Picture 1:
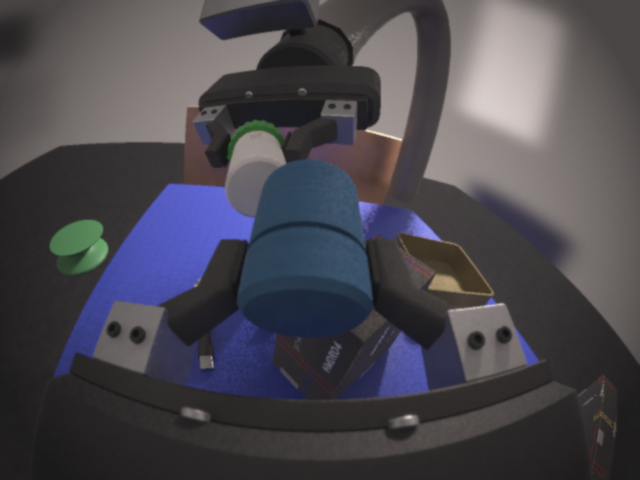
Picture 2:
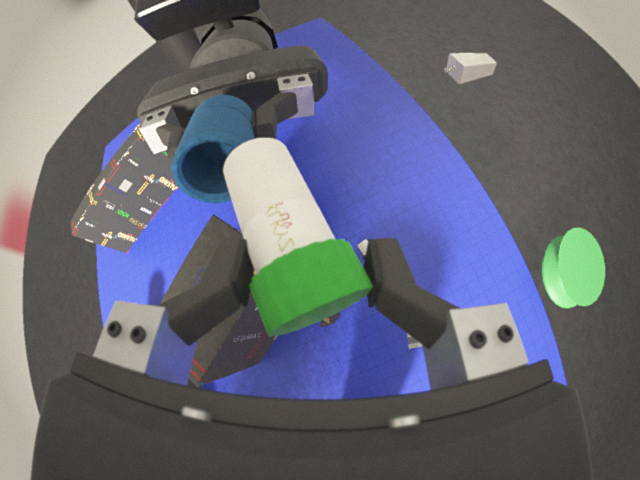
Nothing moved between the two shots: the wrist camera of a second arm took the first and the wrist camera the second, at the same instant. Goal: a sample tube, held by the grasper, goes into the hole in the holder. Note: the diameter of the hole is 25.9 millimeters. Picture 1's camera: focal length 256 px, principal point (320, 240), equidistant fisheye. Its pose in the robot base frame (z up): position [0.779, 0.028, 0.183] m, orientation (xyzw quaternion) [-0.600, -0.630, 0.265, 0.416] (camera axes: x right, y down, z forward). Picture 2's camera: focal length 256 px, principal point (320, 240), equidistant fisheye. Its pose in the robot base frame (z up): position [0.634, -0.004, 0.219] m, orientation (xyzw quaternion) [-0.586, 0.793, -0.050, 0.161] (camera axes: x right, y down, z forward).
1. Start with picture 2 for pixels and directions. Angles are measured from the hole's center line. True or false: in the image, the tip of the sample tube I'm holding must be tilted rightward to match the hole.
True
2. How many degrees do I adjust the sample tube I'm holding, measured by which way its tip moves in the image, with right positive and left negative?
16°
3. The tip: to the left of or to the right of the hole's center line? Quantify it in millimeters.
16.2 mm right
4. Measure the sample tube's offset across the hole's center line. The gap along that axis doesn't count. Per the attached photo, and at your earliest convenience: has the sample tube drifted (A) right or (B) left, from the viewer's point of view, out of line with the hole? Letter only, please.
A
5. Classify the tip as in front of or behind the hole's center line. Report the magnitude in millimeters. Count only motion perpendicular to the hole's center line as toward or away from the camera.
8.5 mm in front
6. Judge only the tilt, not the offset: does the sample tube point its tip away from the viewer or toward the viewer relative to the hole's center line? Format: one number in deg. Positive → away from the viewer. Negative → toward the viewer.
-7
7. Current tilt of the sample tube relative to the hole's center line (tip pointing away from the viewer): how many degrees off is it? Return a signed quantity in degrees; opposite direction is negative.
-7
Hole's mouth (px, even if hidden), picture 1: (309, 200)
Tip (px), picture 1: (258, 190)
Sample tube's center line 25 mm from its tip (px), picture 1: (257, 166)
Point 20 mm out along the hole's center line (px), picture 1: (310, 168)
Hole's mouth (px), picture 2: (212, 172)
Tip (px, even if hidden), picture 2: (256, 162)
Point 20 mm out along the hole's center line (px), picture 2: (206, 209)
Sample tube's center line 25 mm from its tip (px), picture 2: (278, 216)
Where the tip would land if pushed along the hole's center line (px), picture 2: (256, 157)
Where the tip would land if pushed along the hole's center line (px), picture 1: (256, 196)
